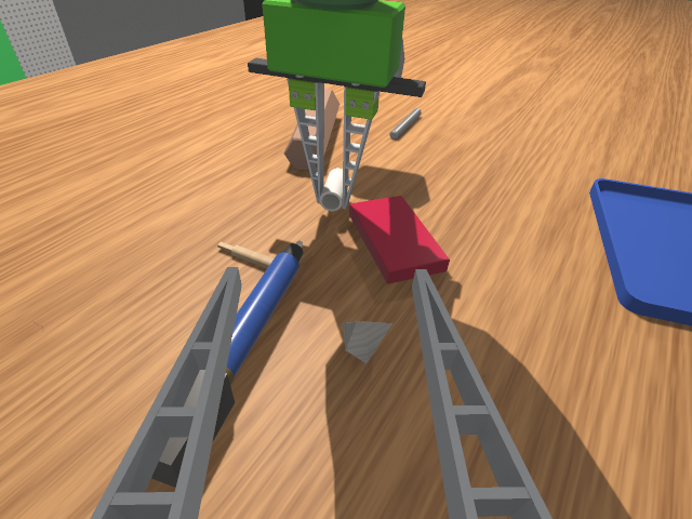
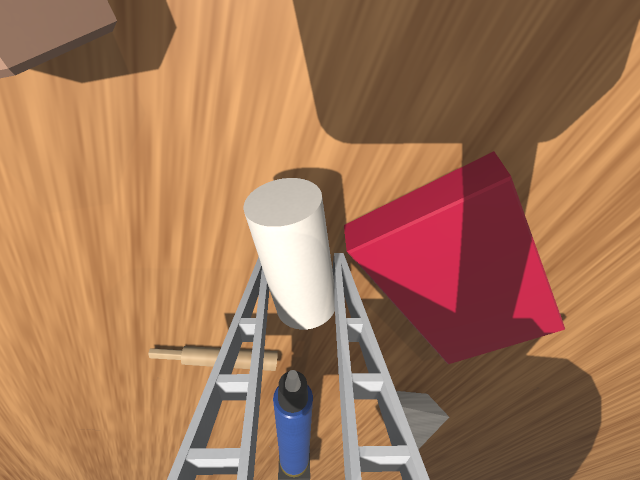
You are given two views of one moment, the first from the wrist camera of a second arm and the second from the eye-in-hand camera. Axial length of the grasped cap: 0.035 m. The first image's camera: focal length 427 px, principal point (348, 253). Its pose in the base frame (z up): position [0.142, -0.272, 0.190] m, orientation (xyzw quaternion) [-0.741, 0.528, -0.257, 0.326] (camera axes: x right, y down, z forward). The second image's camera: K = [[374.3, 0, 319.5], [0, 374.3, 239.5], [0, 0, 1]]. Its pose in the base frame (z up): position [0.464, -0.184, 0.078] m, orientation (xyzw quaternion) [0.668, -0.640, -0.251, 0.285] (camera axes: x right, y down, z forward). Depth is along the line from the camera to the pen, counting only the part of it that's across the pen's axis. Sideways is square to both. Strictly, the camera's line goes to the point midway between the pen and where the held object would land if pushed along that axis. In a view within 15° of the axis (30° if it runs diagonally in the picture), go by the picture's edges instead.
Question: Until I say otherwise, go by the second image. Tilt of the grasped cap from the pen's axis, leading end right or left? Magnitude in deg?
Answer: 9.0° right
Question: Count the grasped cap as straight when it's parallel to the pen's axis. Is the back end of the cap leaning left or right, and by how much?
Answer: Left, 9.0°
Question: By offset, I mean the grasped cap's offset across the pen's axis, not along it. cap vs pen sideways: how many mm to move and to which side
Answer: 4.3 mm, left
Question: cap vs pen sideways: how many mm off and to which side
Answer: 4.3 mm, right
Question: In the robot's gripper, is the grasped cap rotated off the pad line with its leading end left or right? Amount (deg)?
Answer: 9.1° right
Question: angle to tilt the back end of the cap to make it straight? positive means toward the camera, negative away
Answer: +1.9°
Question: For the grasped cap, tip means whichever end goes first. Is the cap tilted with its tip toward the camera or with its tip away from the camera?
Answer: It's tilted 1.9° with its tip toward the camera.
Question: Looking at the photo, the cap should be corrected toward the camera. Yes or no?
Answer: No
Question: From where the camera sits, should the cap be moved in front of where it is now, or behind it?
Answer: behind
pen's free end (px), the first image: (300, 242)
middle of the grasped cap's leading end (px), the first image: (330, 201)
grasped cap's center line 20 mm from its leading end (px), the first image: (335, 187)
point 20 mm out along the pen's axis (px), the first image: (311, 225)
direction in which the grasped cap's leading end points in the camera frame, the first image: [-0.14, 0.62, -0.77]
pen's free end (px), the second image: (292, 374)
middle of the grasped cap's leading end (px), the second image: (306, 304)
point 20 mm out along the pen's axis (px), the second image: (292, 346)
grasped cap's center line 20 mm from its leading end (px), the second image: (294, 252)
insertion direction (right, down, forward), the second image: [-0.04, 0.71, 0.70]
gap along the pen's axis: 46.9 mm
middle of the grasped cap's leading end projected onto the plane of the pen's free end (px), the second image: (304, 381)
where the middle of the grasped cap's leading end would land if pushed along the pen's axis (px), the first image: (306, 241)
